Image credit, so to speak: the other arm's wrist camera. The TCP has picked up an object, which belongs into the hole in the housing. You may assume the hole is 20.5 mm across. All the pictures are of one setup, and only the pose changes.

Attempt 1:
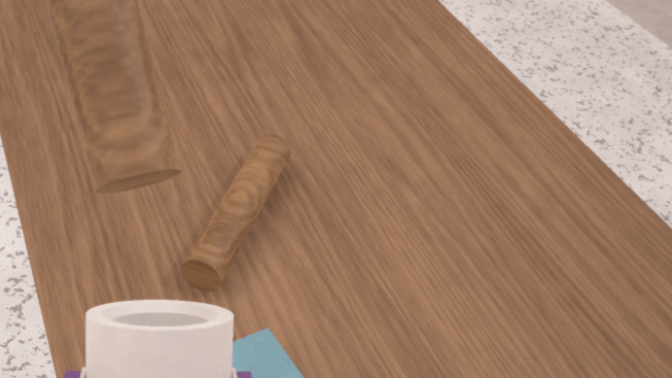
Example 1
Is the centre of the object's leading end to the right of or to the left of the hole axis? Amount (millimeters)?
4.7 mm left

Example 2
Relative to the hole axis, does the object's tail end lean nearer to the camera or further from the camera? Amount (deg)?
10° further

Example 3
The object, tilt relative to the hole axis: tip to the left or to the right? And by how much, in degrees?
15° right

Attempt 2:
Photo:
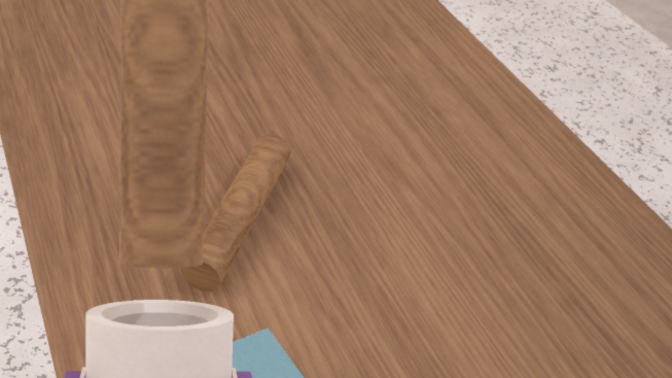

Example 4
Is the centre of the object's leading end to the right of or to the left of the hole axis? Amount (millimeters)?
0.0 mm

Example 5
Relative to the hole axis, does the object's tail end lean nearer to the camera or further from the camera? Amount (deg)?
0°

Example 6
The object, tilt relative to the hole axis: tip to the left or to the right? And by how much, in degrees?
0°

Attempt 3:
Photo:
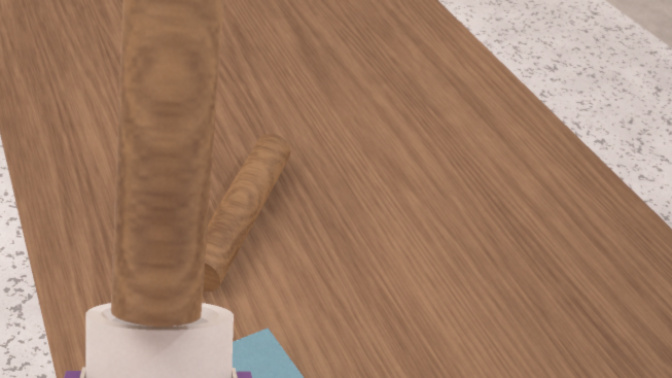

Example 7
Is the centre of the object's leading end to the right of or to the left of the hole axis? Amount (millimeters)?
0.8 mm left

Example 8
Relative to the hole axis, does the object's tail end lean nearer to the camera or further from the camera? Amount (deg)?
5° nearer

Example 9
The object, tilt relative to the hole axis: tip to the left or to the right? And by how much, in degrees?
2° left

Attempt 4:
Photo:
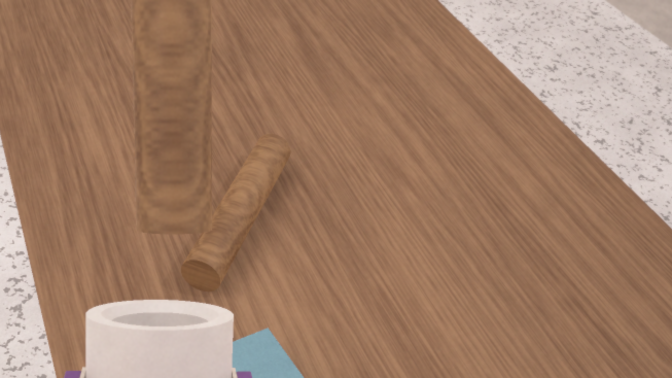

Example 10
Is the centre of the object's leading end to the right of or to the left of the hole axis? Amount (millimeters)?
2.7 mm right

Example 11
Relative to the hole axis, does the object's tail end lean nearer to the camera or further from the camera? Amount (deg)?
2° nearer

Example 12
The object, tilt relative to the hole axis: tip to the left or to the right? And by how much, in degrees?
2° right
